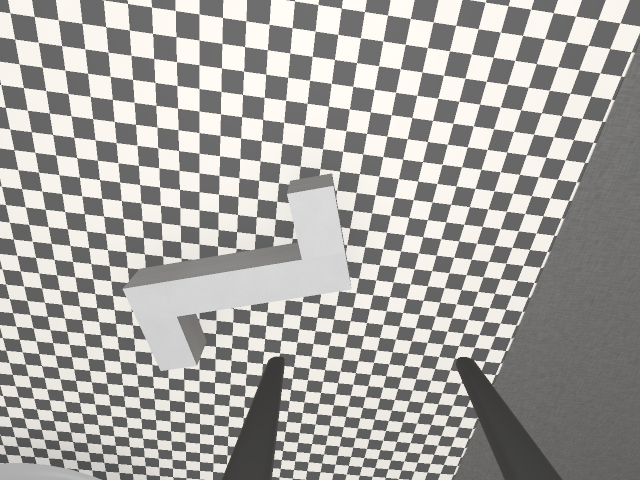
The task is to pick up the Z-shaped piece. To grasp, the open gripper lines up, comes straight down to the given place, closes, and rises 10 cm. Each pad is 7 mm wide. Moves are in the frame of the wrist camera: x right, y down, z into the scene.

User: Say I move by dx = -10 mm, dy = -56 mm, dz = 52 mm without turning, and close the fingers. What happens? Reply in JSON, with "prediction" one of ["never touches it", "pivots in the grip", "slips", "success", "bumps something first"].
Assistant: {"prediction": "success"}
